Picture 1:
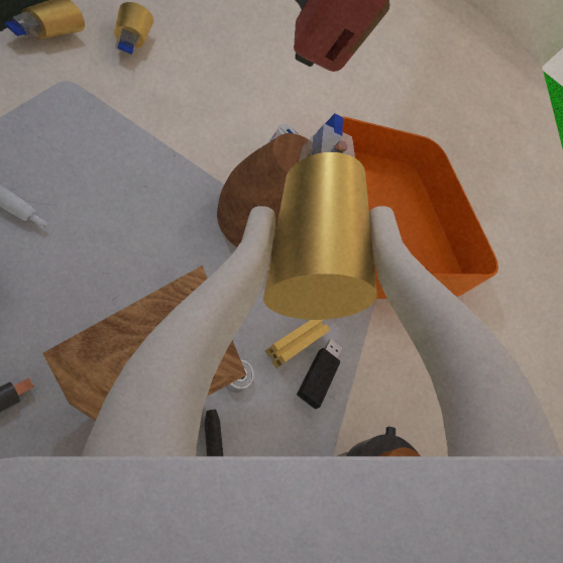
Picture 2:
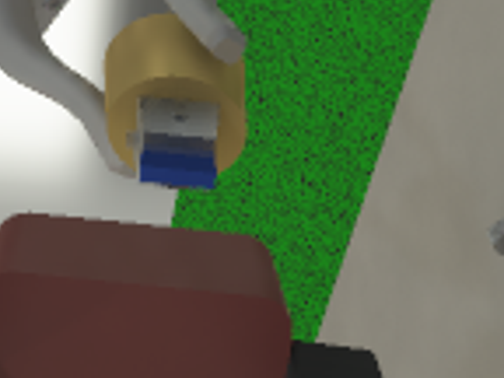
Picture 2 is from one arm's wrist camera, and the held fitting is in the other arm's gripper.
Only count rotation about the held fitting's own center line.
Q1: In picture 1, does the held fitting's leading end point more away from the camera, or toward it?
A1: Away
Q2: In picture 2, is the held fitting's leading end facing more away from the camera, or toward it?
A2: Toward
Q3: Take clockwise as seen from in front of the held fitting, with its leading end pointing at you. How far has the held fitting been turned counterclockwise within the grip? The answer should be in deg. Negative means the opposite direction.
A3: +31.8
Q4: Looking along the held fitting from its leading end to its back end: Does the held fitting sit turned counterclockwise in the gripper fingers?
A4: Yes
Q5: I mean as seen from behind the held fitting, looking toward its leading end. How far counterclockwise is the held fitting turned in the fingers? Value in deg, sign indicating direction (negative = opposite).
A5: -31.8
